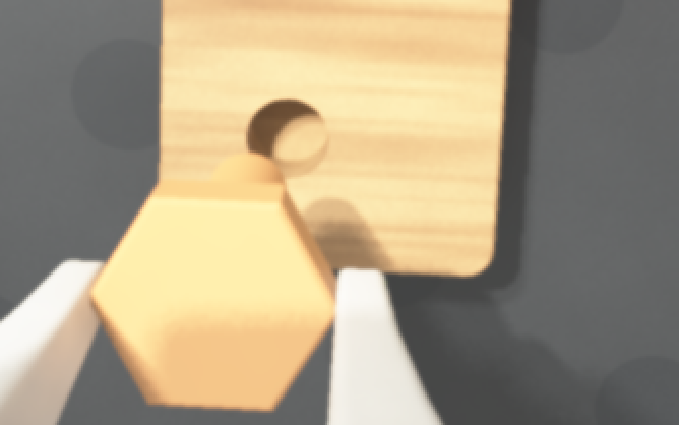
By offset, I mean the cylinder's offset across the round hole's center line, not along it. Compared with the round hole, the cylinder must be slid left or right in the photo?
Right
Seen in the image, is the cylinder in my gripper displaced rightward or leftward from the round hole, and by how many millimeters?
Leftward, 3.5 mm
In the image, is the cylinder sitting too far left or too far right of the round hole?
Left
